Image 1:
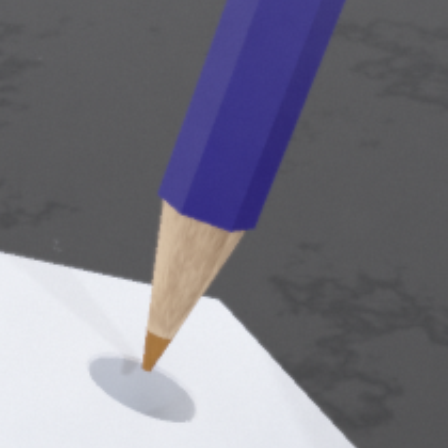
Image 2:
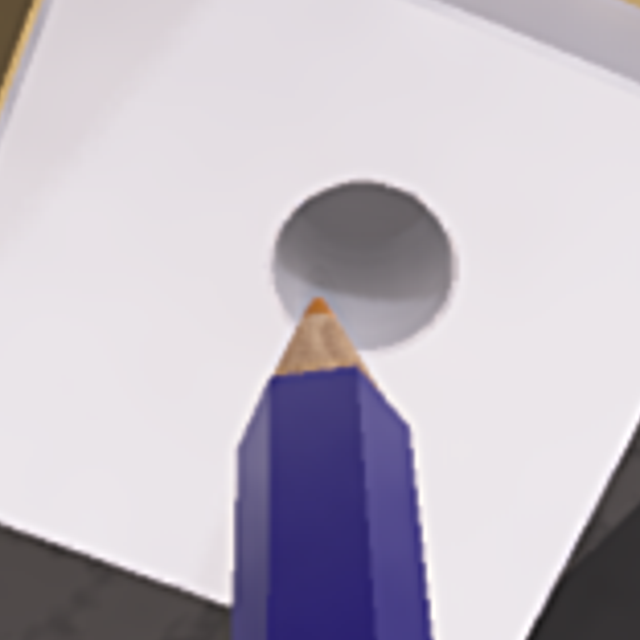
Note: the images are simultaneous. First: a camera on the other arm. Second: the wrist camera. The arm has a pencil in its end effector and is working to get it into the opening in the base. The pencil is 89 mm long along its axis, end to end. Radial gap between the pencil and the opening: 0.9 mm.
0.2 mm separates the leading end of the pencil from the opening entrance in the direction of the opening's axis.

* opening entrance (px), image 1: [144, 385]
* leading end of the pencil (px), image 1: [146, 369]
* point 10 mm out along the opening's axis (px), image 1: [181, 306]
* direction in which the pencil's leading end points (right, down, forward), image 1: [-0.33, 0.88, 0.34]
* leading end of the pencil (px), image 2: [317, 303]
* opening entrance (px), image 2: [362, 269]
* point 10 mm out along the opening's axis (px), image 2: [362, 324]
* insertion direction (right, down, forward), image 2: [0.04, -0.48, 0.88]
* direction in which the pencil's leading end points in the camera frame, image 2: [0.00, -0.53, 0.85]
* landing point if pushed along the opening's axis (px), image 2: [318, 302]
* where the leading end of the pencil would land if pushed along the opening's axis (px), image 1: [145, 370]

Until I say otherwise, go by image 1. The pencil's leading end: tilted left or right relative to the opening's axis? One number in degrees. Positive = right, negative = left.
+4

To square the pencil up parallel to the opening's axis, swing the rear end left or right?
right

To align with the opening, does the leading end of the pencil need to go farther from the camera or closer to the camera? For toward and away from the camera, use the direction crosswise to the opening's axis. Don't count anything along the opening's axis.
closer
